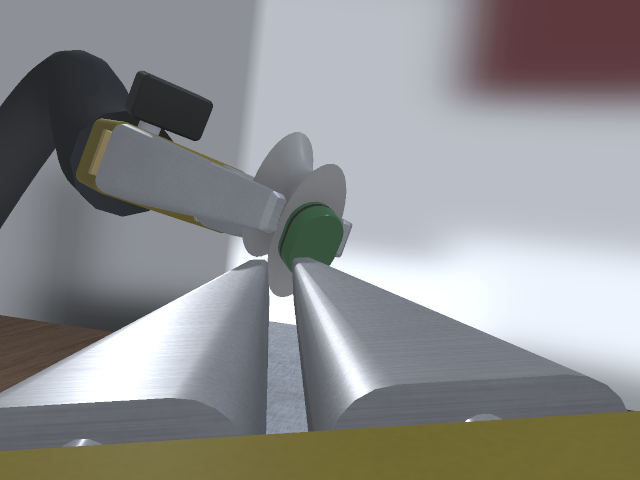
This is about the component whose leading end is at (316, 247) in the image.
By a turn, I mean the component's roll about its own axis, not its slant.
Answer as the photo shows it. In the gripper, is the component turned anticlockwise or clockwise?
Anticlockwise
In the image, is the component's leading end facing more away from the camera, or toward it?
Toward
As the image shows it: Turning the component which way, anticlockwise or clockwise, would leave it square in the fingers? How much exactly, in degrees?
12.9 deg clockwise
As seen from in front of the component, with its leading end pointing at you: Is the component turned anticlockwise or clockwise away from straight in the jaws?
Anticlockwise
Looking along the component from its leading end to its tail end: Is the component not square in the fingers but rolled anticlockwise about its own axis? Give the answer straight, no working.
Yes
